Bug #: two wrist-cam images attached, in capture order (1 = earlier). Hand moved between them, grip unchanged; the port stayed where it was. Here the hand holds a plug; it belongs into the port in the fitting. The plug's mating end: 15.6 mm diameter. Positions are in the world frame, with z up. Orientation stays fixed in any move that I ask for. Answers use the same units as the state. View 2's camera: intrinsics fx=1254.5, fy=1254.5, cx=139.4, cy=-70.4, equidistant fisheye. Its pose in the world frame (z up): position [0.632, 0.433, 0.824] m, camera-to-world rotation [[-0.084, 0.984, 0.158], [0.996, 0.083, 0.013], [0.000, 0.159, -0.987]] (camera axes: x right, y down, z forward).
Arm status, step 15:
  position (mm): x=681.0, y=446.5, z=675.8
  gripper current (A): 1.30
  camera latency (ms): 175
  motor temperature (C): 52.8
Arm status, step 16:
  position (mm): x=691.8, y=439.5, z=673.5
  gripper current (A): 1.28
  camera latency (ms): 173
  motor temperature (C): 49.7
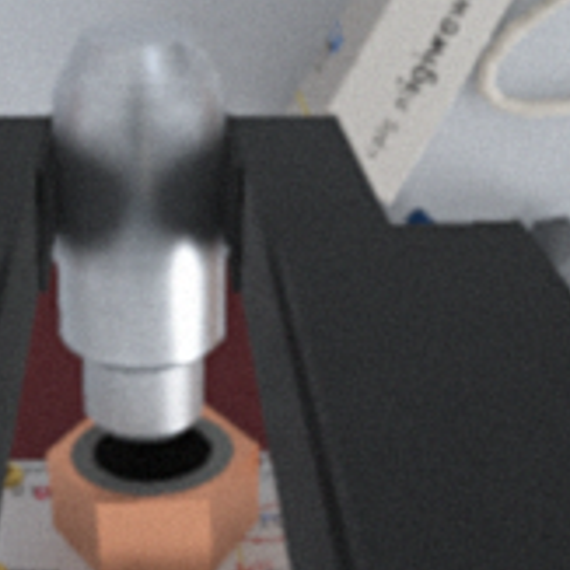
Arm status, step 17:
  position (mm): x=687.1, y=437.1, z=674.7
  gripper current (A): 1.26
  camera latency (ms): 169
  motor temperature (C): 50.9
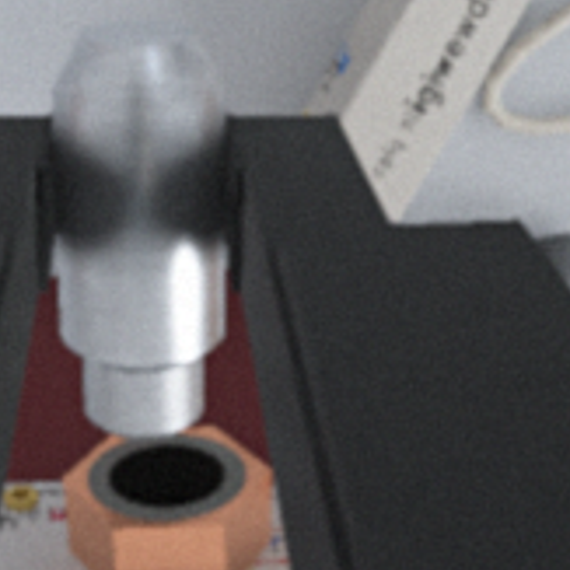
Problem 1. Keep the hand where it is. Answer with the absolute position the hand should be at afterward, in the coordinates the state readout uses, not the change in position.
x=687.1, y=437.1, z=674.7
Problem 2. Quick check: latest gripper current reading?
1.26 A
